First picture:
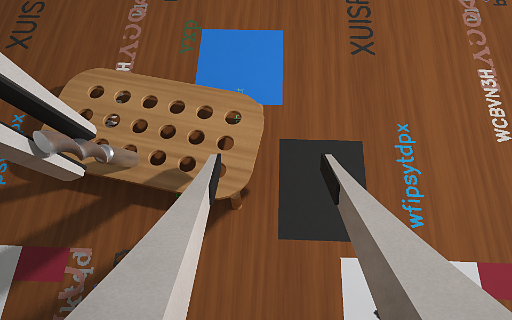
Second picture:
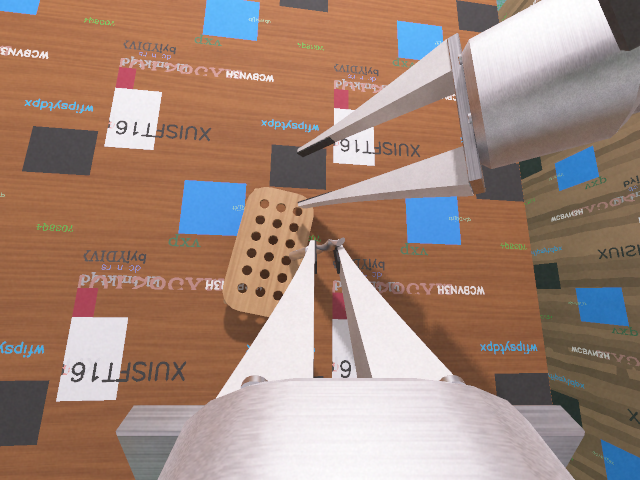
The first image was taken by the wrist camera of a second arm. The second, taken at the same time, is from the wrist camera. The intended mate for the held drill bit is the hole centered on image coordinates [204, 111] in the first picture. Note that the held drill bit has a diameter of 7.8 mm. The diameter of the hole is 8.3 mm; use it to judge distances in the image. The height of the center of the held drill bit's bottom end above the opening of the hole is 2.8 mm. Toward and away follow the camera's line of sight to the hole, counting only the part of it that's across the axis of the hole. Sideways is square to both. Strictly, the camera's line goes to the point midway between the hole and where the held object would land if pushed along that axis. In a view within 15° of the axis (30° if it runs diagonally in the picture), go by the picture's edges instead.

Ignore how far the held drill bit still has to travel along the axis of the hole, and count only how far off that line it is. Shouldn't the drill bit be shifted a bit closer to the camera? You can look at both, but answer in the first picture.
No

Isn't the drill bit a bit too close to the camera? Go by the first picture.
Yes

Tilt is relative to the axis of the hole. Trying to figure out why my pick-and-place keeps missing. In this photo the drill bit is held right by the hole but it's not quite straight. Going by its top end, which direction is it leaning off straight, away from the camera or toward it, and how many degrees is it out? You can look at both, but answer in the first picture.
Toward the camera, 20°

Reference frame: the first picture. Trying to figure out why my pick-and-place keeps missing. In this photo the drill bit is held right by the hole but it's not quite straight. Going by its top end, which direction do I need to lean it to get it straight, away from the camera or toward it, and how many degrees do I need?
Away from the camera, 20°

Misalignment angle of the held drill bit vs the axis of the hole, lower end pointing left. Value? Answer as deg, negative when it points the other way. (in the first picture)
-10

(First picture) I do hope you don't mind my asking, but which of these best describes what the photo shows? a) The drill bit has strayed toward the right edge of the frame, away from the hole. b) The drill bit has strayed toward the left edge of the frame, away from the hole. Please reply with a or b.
b
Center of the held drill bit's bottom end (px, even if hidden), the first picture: (132, 159)
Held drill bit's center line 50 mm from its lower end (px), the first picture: (82, 149)
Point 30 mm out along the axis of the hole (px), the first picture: (195, 75)
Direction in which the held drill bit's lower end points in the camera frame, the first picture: [0.03, 0.07, 1.00]
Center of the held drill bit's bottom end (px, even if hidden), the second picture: (292, 256)
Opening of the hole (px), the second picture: (260, 219)
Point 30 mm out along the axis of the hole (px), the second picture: (255, 209)
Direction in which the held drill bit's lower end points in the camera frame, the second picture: [-0.47, 0.16, 0.87]
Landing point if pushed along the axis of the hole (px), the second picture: (292, 256)
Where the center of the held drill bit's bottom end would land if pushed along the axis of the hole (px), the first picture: (134, 162)
